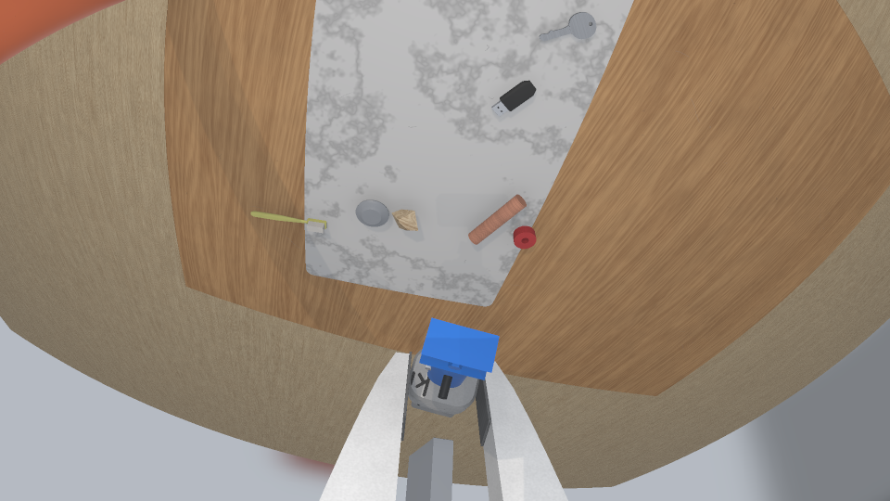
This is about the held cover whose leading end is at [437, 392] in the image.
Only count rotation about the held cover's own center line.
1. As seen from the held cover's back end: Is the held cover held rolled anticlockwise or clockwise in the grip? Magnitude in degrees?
11° clockwise
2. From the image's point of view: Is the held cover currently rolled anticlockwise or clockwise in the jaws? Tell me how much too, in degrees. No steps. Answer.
11° clockwise
